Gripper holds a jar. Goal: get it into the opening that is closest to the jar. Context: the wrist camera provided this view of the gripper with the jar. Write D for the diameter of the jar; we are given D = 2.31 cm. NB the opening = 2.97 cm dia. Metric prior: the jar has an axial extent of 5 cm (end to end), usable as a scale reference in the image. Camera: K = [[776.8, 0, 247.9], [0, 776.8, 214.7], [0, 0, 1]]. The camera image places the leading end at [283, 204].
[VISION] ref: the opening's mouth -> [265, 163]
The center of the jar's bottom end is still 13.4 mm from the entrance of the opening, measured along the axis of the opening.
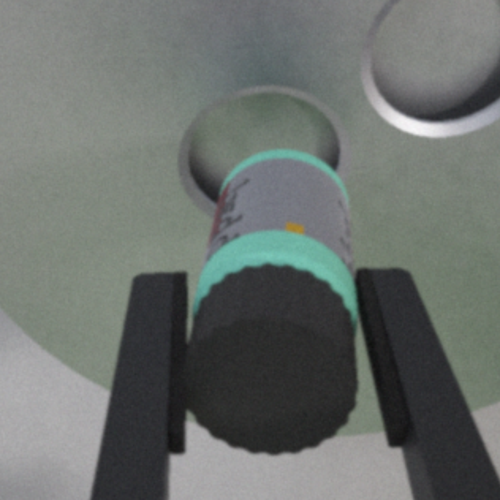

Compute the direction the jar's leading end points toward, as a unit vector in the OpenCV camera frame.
[0.08, -0.47, 0.88]
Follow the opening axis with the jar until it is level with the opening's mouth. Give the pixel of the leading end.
[277, 162]
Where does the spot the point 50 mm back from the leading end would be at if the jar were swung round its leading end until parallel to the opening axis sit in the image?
[317, 436]
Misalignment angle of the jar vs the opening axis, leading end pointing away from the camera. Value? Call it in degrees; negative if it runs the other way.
10
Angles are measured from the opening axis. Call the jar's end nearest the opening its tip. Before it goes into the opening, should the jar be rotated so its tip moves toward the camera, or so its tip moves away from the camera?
It should be rotated so its tip moves toward the camera.
